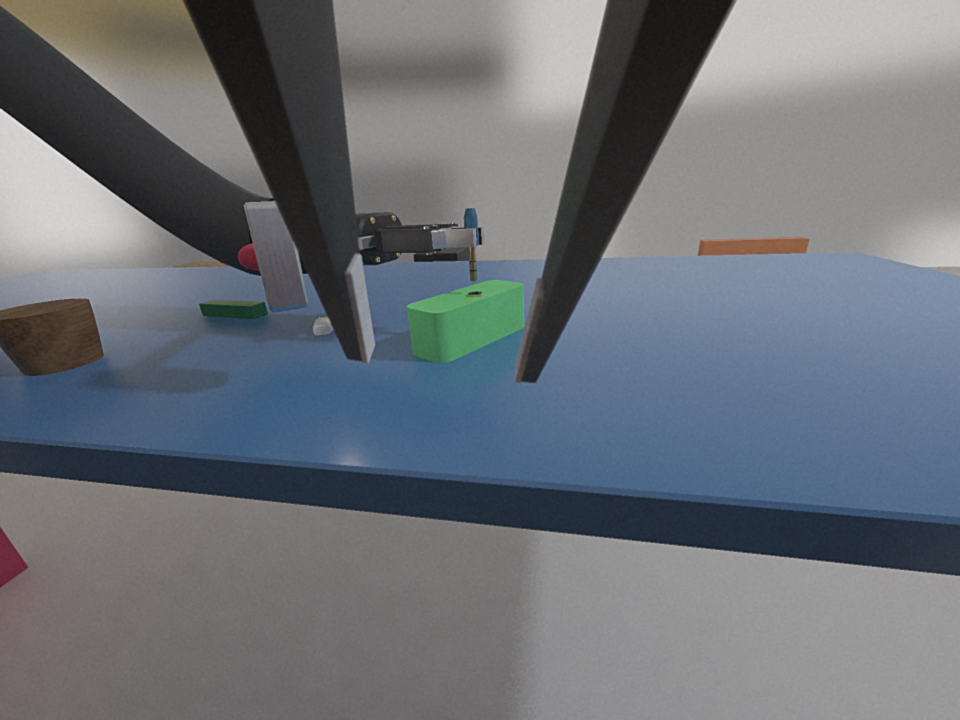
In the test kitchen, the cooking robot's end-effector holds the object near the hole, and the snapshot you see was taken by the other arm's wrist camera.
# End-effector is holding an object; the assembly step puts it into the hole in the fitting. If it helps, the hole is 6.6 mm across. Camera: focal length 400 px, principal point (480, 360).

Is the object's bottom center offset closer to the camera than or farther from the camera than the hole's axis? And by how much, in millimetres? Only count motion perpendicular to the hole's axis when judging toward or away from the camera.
Hard to tell from this view: somewhere between 1.0 mm farther and 16.0 mm farther. A closer look or another angle would help.
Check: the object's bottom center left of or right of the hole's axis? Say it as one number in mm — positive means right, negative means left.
-0.6
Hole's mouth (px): (475, 293)
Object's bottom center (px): (473, 281)
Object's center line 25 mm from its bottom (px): (472, 251)
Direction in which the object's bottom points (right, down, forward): [0.04, 0.93, 0.37]
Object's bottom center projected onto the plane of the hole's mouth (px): (474, 291)
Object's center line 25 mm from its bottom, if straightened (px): (472, 251)
